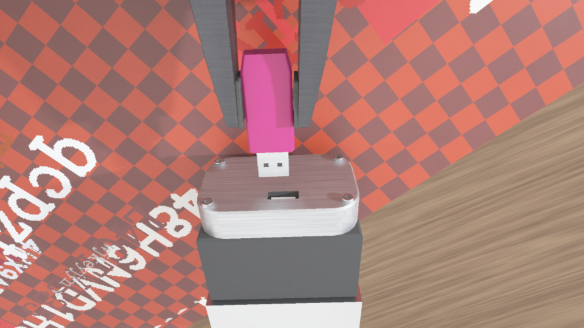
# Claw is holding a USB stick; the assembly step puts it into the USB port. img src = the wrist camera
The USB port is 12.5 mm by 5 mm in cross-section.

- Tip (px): (274, 173)
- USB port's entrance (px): (283, 195)
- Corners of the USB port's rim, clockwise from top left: (267, 191), (298, 190), (299, 198), (267, 199)
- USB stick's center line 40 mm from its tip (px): (266, 77)
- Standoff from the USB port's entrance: 7.1 mm
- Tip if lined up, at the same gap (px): (282, 180)
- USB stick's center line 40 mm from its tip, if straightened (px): (266, 77)
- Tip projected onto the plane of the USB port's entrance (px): (275, 187)
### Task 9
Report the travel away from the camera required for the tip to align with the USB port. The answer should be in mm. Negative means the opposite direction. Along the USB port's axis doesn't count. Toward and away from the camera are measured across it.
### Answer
-5.3
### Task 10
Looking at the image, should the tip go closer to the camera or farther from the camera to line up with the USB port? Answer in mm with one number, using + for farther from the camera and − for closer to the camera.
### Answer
-5.3
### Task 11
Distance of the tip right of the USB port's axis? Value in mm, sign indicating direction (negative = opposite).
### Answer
-3.0
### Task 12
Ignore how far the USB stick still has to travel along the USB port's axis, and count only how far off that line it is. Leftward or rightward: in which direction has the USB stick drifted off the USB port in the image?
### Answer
Leftward
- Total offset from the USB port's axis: 6.1 mm
